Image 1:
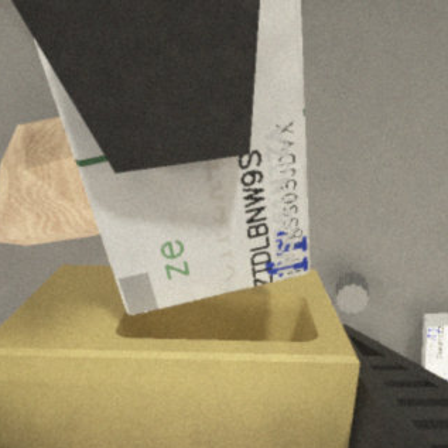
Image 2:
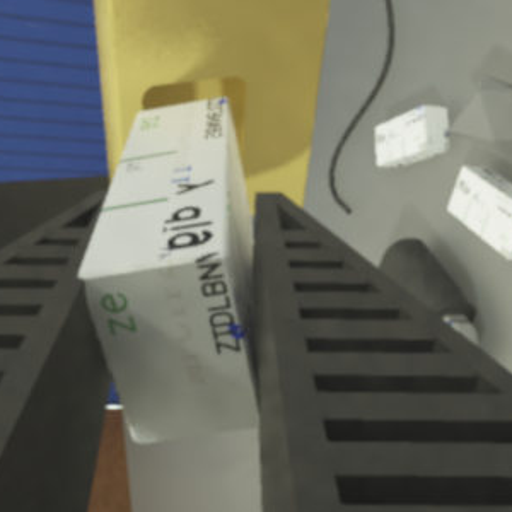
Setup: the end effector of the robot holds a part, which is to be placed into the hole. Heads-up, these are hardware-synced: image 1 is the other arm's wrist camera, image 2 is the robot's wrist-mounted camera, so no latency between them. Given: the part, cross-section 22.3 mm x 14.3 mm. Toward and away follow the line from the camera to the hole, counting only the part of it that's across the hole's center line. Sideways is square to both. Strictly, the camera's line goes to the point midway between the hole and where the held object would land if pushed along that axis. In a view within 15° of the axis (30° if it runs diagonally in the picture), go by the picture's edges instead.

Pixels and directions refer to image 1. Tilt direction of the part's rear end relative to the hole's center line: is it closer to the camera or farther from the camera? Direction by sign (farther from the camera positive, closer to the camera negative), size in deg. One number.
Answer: -18
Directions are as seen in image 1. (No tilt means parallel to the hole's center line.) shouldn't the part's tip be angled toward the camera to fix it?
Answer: yes
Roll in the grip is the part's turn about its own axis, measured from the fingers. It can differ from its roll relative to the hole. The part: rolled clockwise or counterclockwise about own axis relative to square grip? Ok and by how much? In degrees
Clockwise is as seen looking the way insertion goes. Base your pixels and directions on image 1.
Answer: 11 degrees counterclockwise
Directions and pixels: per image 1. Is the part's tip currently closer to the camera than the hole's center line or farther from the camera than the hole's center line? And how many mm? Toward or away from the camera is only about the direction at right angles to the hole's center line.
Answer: 1.8 mm closer
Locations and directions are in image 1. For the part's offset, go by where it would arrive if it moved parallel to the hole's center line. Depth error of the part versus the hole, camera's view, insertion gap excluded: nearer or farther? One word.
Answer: nearer
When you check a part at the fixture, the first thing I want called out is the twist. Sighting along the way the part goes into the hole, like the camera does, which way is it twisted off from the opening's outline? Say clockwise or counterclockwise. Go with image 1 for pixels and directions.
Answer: counterclockwise
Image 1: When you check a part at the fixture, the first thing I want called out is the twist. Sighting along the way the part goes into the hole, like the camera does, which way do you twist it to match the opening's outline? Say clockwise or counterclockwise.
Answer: clockwise
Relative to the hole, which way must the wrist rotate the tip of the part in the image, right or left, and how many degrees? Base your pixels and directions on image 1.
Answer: Left, 9 degrees
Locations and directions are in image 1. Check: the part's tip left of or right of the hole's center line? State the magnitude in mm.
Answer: 1.1 mm left
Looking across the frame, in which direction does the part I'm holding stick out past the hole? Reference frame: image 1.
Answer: To the left.
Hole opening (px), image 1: [218, 313]
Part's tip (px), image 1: [209, 264]
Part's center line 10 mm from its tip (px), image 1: [196, 191]
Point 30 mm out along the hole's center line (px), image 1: [221, 64]
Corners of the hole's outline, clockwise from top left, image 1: [135, 290], [304, 293], [321, 342], [111, 337]
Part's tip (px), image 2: [196, 169]
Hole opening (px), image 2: [195, 150]
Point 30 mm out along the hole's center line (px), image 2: [254, 263]
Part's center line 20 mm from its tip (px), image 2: [190, 232]
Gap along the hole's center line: 7.5 mm
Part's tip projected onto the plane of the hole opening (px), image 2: [184, 146]
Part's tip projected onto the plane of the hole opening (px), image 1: [209, 318]
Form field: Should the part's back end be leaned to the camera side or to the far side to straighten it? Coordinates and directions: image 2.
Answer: The back end should be leaned 15° to the far side.
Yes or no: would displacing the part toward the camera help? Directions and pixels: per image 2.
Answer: No
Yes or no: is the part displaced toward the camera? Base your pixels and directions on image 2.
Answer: Yes
